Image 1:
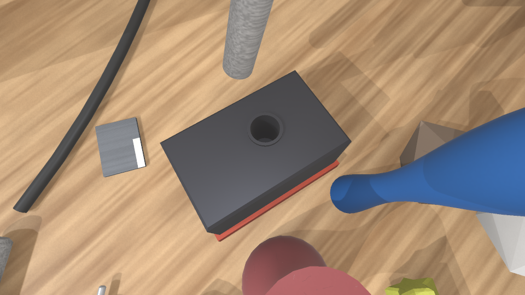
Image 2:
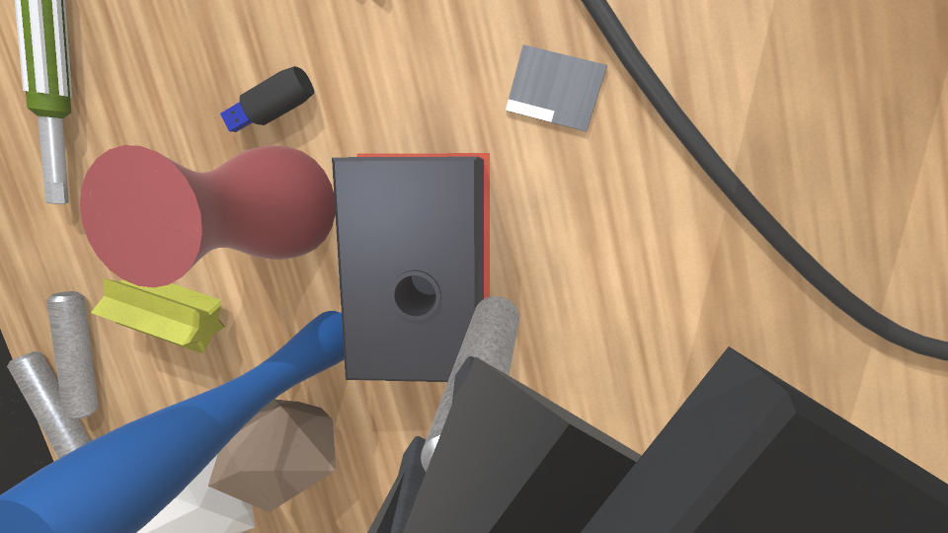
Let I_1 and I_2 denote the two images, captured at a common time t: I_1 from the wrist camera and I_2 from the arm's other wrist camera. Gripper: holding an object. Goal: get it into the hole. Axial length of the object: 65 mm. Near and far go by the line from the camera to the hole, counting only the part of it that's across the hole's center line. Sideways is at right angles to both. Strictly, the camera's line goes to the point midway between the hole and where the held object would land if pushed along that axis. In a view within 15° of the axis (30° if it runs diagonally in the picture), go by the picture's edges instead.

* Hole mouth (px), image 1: (265, 128)
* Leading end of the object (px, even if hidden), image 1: (237, 69)
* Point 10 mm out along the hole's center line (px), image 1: (265, 119)
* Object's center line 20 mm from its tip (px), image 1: (243, 38)
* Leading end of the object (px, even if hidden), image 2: (497, 313)
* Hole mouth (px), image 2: (415, 296)
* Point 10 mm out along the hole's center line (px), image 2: (409, 303)
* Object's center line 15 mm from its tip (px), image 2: (490, 338)
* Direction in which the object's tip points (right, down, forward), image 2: [0.17, -0.38, 0.91]
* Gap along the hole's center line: 12 mm
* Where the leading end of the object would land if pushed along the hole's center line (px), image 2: (498, 303)
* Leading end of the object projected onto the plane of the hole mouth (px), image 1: (239, 83)

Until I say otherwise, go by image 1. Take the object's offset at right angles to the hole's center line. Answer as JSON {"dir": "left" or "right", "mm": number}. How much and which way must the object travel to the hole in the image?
{"dir": "right", "mm": 11}

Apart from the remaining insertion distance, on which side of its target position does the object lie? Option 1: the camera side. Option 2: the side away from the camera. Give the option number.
2

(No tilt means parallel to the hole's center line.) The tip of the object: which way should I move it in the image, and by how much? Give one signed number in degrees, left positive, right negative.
-12.9°

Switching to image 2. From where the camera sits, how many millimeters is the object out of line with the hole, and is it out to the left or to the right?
27 mm, to the right

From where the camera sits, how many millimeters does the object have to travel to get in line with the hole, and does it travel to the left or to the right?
27 mm, to the left

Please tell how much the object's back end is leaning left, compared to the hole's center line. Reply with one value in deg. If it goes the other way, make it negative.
1.4
